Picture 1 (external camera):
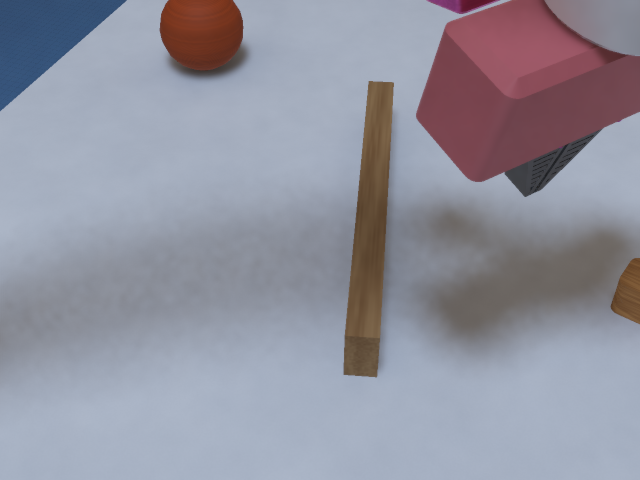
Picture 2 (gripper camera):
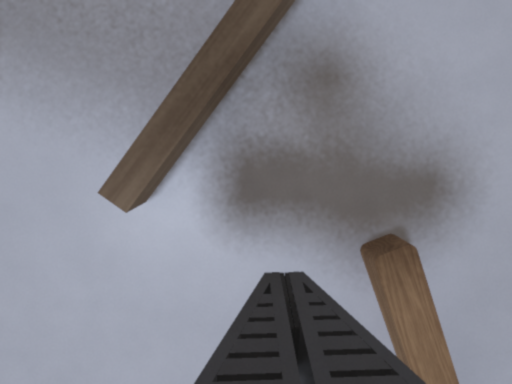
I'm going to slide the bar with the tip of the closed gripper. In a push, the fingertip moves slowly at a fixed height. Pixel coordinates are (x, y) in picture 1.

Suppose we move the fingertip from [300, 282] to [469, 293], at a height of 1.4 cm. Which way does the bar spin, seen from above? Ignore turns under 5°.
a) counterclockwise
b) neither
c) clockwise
a
